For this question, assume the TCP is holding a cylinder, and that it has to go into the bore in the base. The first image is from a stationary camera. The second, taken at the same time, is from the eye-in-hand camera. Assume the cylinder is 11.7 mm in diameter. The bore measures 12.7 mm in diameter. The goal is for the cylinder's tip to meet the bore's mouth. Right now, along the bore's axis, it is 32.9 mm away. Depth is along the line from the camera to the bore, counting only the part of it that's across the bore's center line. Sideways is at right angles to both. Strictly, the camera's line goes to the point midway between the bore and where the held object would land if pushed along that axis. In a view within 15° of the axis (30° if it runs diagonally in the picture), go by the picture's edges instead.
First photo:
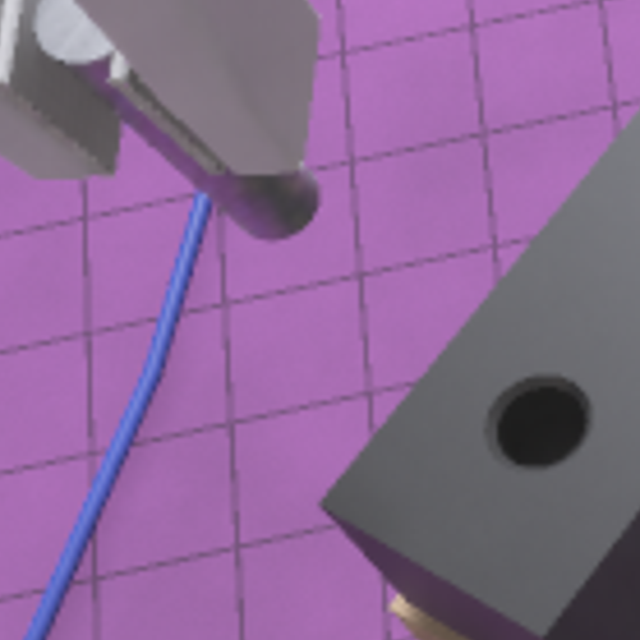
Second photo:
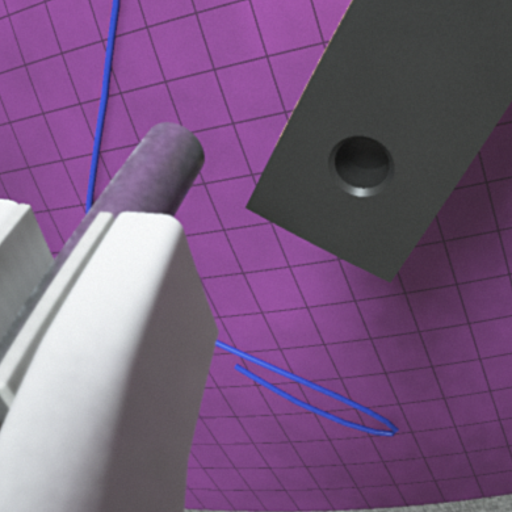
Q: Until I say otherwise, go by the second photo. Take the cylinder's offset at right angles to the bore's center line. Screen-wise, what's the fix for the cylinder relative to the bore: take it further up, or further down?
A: Take it further down on the screen.
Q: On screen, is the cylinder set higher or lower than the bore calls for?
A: higher
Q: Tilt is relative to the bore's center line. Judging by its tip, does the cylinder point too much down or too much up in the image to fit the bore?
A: up
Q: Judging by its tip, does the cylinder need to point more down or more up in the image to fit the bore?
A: down
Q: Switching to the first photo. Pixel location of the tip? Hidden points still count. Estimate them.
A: [277, 200]
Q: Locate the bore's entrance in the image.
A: [538, 423]
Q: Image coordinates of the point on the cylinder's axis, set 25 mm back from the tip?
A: [201, 127]
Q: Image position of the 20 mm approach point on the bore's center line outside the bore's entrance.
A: [495, 360]
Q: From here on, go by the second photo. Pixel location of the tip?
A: [174, 150]
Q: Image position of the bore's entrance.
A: [361, 166]
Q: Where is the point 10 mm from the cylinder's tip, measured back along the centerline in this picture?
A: [153, 182]
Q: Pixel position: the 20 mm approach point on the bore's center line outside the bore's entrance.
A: [346, 211]
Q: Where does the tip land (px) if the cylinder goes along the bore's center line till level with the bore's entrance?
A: [233, 89]
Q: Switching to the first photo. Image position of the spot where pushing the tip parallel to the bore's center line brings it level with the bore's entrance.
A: [361, 311]
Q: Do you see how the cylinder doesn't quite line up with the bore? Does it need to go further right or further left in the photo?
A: It needs to go further right.
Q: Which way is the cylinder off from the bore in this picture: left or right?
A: left
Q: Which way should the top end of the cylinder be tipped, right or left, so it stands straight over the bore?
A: It should be tipped right.
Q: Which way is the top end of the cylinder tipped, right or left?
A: It's tipped left.
